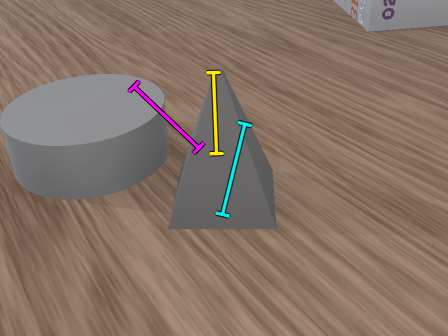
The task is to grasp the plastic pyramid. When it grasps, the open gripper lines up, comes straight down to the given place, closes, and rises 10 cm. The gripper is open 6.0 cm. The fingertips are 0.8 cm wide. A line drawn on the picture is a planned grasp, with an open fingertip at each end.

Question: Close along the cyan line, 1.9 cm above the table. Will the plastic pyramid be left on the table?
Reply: No
